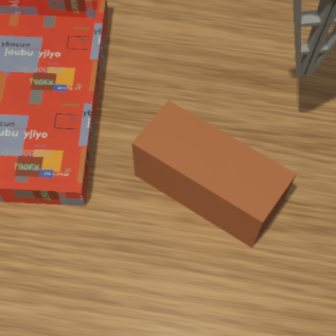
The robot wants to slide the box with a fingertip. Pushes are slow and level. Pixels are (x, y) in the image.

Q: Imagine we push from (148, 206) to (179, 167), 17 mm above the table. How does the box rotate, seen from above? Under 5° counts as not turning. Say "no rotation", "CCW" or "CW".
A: CW
